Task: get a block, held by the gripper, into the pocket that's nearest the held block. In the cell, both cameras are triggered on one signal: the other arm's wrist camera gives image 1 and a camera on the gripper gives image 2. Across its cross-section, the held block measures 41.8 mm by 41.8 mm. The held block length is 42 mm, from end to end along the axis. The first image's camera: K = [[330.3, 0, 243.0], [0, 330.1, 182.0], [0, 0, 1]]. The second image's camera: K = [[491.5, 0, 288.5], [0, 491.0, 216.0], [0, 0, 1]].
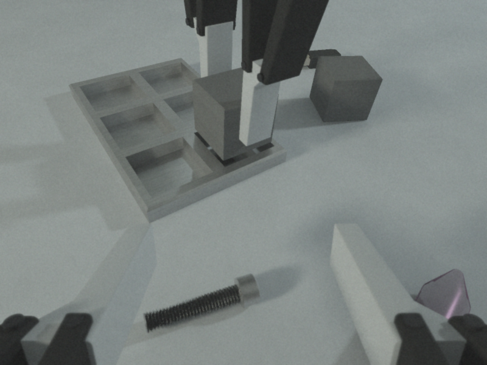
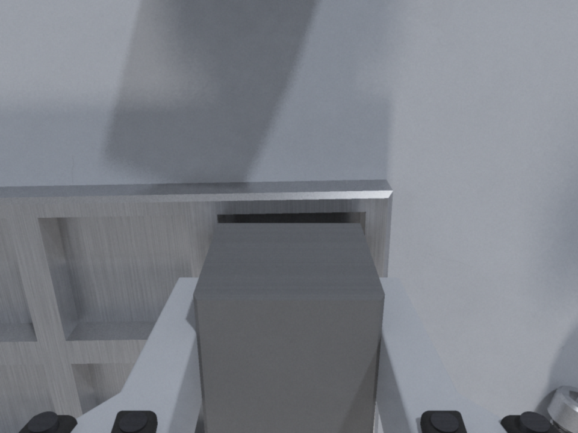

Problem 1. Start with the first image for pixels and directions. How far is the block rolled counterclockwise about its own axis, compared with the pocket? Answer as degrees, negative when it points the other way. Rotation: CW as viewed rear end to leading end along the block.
-1.1
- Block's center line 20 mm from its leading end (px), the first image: [233, 113]
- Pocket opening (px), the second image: [292, 278]
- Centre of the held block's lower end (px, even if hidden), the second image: [288, 283]
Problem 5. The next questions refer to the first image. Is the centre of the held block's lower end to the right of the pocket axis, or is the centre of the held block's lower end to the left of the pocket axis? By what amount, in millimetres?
1.0 mm left
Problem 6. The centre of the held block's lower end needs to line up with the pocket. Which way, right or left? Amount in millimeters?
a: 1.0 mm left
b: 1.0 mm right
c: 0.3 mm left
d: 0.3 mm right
b
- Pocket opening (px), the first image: [233, 139]
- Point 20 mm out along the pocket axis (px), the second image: [293, 314]
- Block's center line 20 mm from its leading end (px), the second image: [288, 320]
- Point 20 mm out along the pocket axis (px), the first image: [234, 117]
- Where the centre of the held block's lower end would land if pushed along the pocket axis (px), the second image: [288, 279]
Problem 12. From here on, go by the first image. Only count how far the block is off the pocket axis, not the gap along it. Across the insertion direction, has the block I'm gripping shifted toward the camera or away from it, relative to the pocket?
It has shifted away from the camera.
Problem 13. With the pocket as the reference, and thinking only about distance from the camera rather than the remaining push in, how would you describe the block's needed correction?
Closer to the camera
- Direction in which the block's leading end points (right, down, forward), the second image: [0.00, -0.38, 0.93]
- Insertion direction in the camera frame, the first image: [-0.06, 0.69, 0.72]
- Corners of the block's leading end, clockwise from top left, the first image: [196, 129], [240, 115], [269, 142], [223, 160]
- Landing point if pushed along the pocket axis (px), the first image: [232, 138]
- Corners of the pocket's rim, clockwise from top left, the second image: [217, 214], [365, 211], [360, 336], [227, 338]
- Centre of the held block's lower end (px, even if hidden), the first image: [232, 136]
